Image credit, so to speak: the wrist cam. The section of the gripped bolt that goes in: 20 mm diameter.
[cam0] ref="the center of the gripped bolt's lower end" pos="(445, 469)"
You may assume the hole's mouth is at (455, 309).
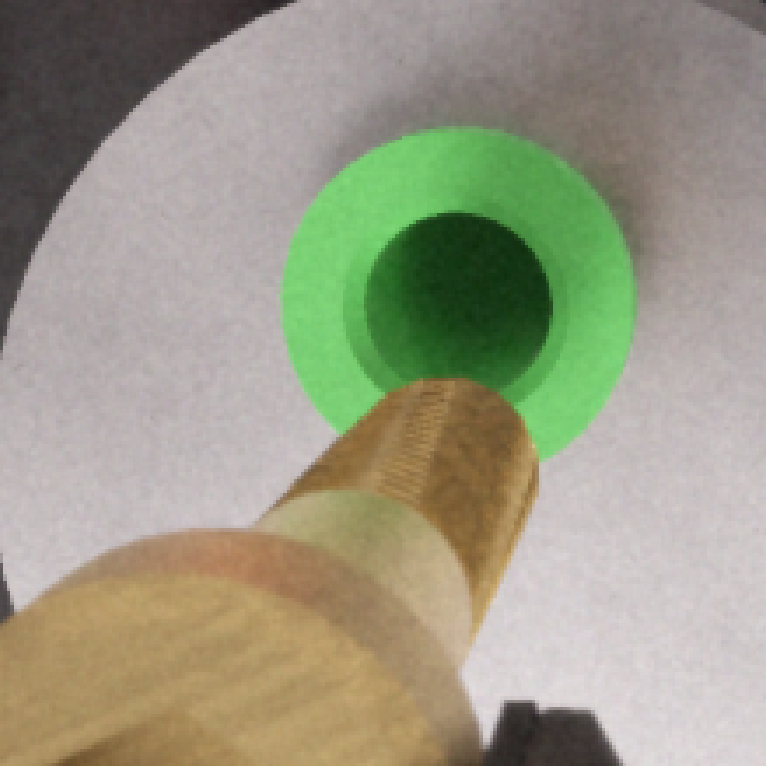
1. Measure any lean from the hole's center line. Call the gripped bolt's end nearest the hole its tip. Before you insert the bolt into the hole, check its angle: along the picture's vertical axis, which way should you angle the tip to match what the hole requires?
Up

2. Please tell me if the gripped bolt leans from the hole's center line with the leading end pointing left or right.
Left

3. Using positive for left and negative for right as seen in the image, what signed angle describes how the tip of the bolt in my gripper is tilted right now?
2°

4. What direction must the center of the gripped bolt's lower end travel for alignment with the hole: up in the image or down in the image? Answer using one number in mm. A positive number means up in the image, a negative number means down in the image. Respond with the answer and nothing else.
14.3
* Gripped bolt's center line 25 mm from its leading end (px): (411, 518)
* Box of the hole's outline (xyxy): [361, 214, 549, 402]
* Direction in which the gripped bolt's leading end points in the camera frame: [0.07, -0.12, 0.99]
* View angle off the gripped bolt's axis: 13°
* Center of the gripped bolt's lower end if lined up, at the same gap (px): (435, 331)
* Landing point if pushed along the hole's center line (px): (464, 440)
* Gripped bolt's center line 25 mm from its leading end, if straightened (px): (404, 532)
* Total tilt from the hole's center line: 4°
